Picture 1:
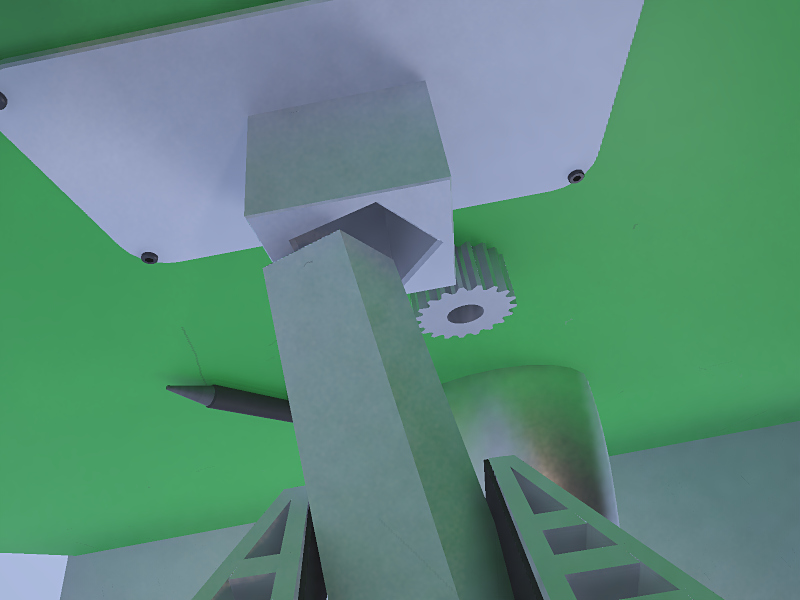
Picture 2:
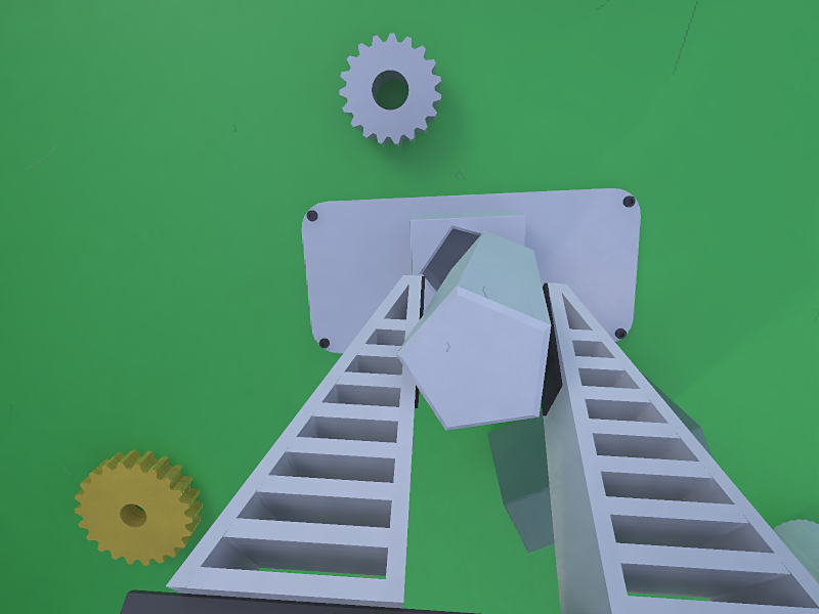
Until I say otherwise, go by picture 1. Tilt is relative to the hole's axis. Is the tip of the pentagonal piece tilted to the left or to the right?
The tip is tilted to the left.

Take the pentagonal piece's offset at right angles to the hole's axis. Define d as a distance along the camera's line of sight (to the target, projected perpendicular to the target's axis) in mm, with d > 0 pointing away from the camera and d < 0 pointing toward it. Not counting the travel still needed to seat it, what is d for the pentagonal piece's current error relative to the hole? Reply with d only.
1.7

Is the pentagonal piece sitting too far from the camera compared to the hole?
Yes

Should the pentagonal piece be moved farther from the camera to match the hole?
No

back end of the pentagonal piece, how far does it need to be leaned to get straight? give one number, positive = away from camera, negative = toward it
+2°

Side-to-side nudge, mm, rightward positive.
9.1 mm

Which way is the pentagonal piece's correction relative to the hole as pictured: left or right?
Right

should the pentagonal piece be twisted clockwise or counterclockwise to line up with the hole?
counterclockwise
